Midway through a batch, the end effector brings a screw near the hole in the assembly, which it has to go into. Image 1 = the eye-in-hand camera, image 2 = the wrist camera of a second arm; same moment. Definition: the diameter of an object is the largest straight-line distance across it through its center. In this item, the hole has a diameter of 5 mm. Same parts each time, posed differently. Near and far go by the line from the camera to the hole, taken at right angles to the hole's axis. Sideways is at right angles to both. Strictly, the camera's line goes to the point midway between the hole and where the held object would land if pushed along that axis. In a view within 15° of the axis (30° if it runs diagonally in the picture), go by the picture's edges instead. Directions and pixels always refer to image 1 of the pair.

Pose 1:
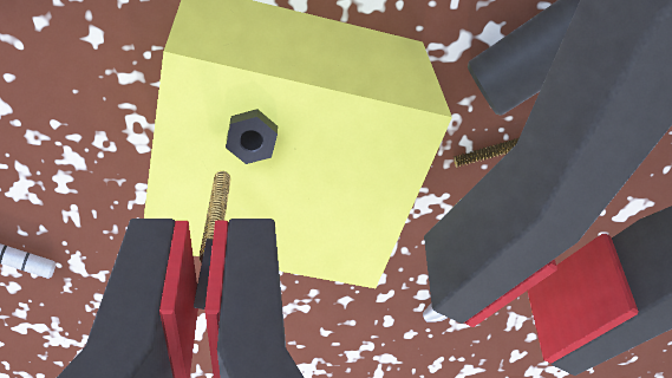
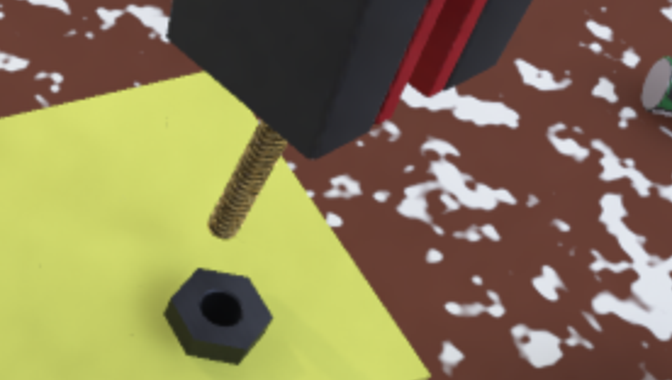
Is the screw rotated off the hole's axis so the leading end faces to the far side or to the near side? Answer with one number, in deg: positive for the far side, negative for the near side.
2
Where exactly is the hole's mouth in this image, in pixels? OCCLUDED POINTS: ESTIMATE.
(251, 141)

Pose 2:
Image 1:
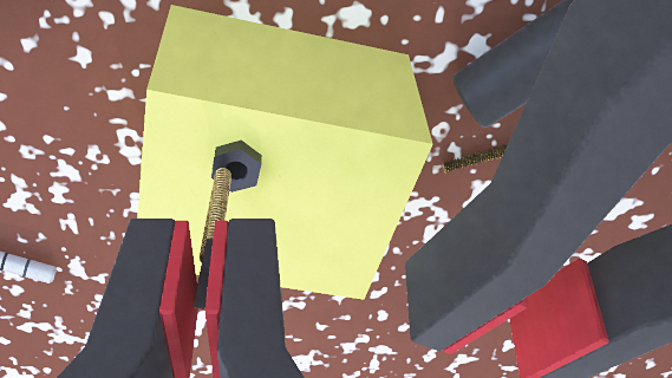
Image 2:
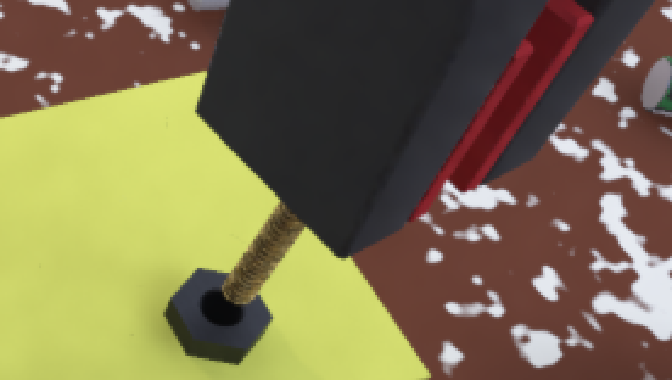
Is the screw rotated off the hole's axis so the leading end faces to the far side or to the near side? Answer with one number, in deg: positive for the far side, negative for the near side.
5
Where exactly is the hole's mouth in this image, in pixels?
(236, 171)

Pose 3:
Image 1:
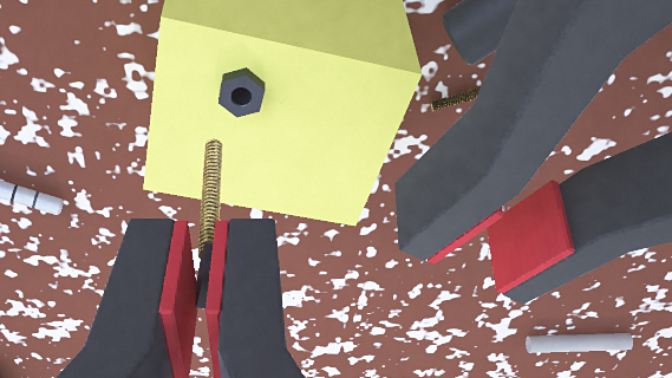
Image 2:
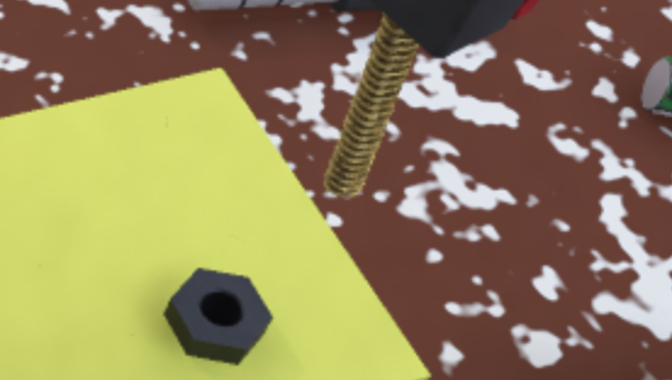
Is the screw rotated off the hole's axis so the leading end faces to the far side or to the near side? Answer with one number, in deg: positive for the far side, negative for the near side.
-6
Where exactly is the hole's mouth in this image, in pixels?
(241, 97)

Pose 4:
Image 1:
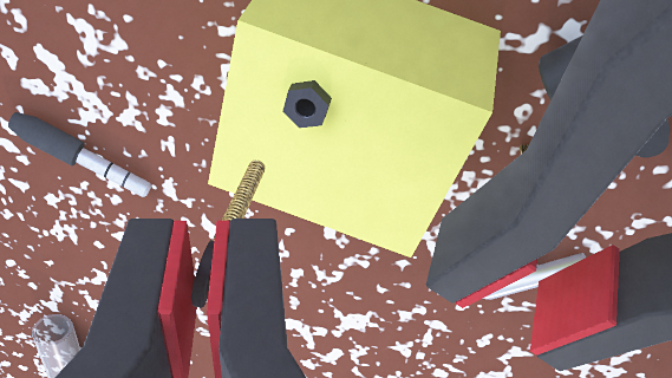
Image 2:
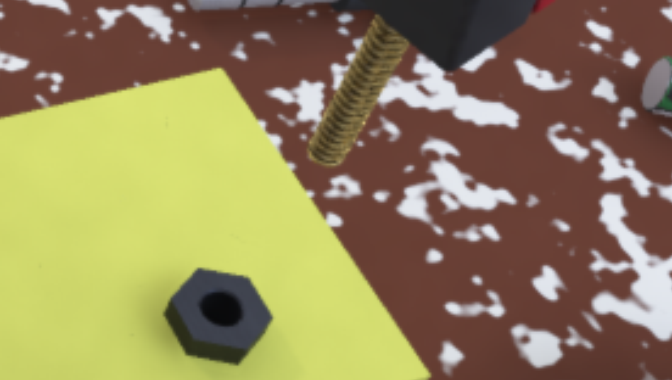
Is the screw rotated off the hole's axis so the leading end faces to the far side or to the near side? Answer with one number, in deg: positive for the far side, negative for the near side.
2
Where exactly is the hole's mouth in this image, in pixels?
(305, 108)
